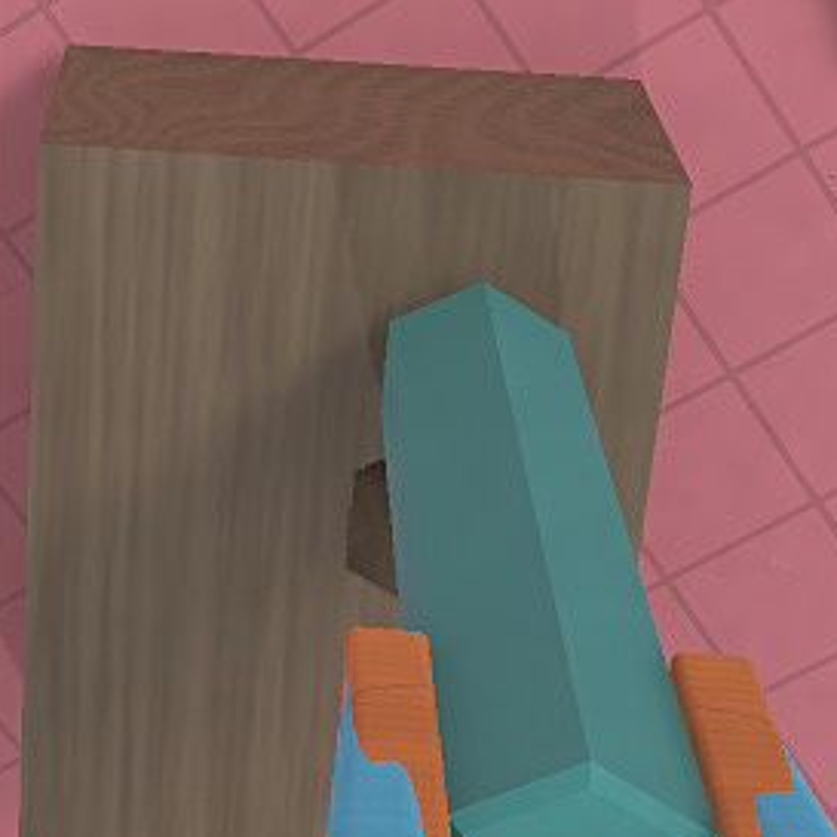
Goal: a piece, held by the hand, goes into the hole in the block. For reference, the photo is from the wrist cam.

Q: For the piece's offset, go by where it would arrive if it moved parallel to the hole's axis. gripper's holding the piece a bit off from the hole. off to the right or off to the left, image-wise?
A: to the right
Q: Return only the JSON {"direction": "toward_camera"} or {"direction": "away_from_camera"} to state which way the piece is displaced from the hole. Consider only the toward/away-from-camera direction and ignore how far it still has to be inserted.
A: {"direction": "toward_camera"}
